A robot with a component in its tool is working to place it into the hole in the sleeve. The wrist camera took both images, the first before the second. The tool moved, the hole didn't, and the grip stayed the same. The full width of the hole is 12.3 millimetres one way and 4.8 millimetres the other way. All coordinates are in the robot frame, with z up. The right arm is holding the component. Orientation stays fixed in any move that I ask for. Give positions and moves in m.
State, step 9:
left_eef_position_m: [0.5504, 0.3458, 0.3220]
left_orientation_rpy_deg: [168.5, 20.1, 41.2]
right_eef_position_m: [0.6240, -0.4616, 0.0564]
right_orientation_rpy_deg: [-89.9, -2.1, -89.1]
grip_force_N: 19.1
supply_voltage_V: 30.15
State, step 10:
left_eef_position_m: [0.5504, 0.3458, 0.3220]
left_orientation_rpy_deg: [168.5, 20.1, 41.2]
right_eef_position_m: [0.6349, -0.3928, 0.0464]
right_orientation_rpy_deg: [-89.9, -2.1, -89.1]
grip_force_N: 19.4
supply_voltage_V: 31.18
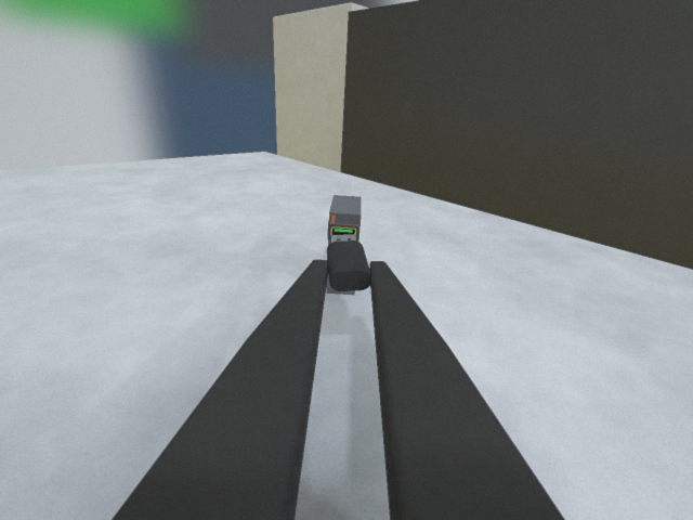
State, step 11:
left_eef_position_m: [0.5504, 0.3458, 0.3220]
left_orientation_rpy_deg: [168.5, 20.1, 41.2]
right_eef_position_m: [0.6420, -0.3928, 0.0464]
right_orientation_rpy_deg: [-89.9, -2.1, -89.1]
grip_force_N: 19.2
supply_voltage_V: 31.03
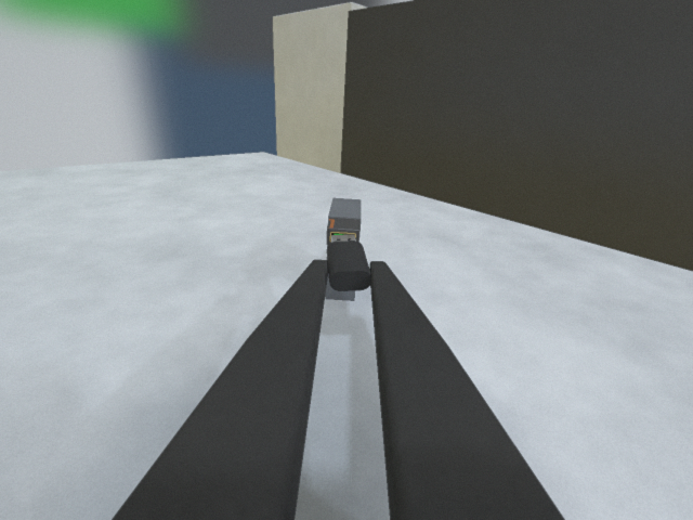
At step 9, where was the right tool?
[0.6240, -0.4616, 0.0564]
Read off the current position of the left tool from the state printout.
[0.5504, 0.3458, 0.3220]
